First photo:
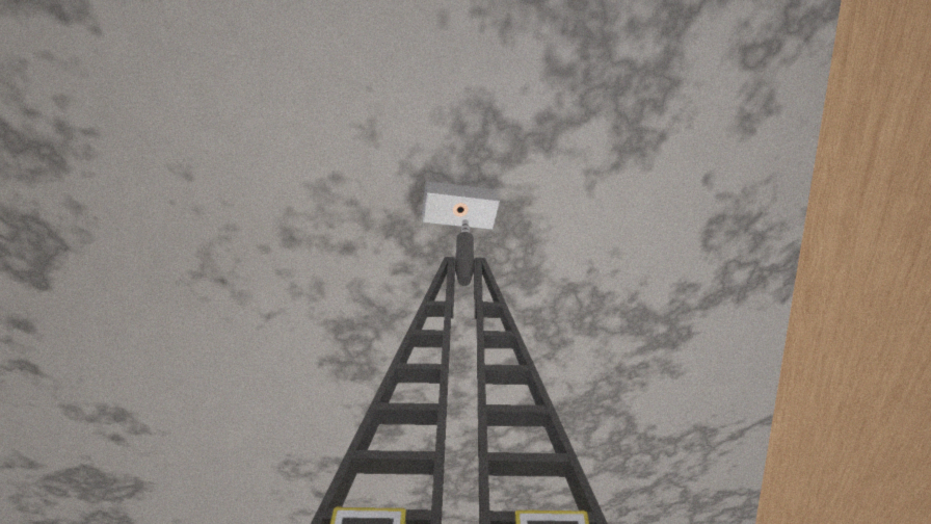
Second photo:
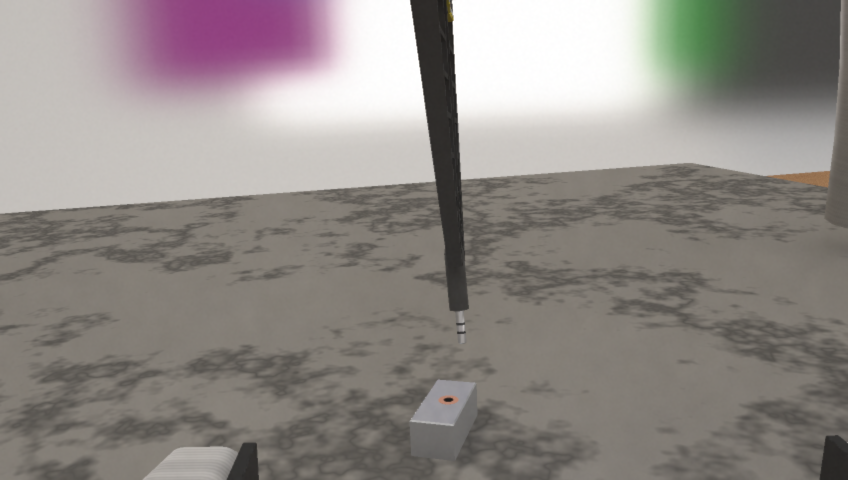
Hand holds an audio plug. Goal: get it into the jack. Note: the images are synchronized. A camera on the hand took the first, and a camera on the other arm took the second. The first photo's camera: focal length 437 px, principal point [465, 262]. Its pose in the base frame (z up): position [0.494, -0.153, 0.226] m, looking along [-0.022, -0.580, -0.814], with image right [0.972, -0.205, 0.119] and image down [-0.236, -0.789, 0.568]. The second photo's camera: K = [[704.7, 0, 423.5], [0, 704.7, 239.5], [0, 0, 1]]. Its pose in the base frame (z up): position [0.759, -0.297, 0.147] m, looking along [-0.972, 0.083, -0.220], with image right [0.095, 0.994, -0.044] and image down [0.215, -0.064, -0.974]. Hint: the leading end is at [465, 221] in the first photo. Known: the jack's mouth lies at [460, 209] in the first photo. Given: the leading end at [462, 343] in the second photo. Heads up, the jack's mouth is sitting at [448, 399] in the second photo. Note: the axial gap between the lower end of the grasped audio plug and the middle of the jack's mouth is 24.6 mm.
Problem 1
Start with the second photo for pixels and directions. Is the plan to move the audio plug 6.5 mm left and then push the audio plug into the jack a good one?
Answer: Not yet. Swing the audio plug's back end 3.2° right and 7.7° closer to the camera, pivoting on its leading end. Then make that move, and slide it straight in.
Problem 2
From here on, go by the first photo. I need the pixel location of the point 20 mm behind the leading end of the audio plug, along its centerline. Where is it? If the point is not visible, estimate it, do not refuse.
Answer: [464, 246]
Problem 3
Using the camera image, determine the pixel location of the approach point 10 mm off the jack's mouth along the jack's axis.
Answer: [462, 218]
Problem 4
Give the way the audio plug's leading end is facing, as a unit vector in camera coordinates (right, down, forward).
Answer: [0.01, -0.63, 0.78]
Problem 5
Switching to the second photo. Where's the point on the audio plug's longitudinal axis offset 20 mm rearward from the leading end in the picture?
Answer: [457, 294]
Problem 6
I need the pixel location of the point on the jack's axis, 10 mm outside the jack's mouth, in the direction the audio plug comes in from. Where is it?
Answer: [447, 377]
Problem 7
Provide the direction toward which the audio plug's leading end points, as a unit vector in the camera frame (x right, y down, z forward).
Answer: [0.10, 0.99, 0.09]
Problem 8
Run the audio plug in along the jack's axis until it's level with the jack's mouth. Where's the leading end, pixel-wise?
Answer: [464, 399]
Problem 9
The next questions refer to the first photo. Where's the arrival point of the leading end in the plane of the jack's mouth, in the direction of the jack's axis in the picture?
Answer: [459, 198]
